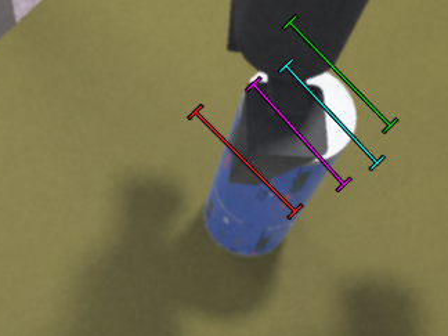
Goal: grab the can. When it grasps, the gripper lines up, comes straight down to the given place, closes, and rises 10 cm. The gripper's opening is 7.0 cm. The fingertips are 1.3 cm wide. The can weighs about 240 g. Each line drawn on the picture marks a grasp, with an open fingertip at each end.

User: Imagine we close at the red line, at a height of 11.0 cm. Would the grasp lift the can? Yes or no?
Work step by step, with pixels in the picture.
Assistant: Open fingertips: (195, 111) and (295, 211)
Way in: clear.
The fingers overlap it by 2.4 cm from their tips.
They meet a corner or a slope.
That's too steep for friction to hold.
Answer: No
